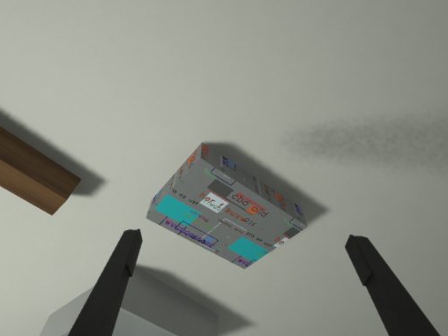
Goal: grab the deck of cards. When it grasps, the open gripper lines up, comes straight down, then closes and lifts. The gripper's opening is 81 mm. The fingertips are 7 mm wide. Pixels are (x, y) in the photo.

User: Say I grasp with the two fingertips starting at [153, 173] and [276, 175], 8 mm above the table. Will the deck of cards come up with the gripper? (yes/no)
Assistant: no
